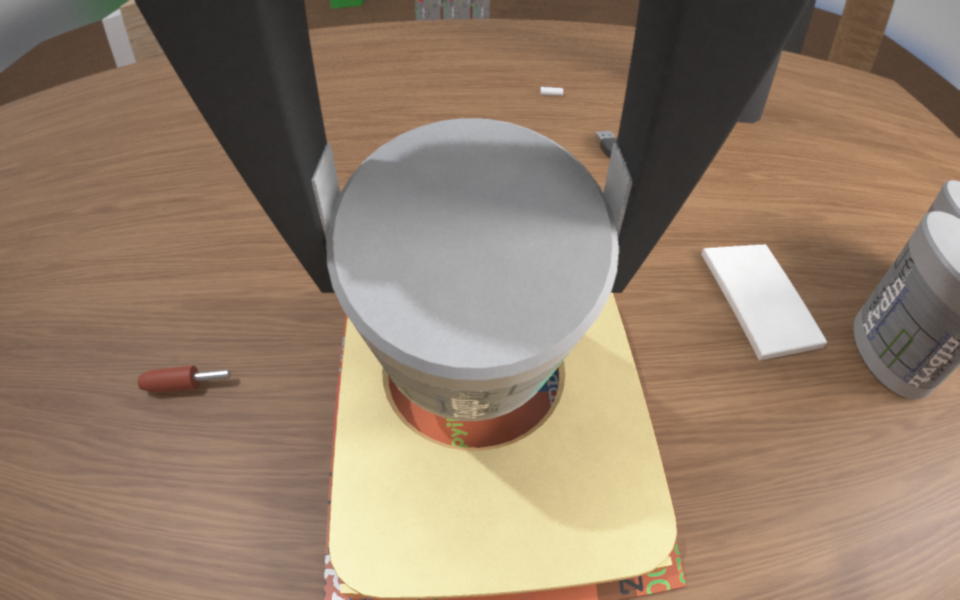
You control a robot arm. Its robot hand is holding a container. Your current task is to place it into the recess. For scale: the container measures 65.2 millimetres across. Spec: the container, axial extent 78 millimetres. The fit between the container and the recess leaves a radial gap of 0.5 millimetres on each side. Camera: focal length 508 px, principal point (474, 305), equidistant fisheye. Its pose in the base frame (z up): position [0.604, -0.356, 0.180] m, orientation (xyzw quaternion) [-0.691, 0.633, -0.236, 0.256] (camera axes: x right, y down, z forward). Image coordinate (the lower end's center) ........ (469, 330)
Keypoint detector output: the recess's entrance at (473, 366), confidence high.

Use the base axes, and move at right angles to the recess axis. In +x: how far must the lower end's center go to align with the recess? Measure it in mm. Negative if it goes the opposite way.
-3.5
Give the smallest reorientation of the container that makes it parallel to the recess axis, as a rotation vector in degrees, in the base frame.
[-3, 21, 0]
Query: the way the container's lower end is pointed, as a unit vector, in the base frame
[0.36, 0.05, -0.93]
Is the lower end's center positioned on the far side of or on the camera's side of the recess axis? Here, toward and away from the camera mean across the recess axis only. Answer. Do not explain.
Far side
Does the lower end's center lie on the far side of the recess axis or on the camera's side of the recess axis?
Far side
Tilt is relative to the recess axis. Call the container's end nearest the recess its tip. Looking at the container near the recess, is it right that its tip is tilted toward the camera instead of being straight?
No
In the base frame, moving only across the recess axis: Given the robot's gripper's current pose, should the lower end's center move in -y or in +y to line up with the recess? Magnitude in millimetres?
-y, 2.0 mm
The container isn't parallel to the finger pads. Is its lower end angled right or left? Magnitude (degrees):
Left, 1 deg
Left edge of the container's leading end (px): (384, 330)
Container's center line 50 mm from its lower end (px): (471, 277)
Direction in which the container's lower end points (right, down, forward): [-0.02, 0.33, 0.94]
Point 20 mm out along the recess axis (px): (473, 334)
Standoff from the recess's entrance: 17.6 mm
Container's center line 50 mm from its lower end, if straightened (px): (468, 222)
